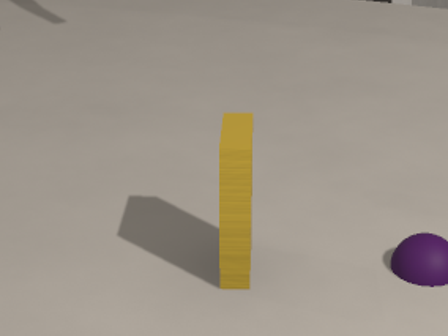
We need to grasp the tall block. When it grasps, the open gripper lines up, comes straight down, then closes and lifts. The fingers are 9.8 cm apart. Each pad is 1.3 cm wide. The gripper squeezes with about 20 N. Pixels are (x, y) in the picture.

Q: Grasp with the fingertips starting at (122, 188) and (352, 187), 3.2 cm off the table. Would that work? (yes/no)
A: yes
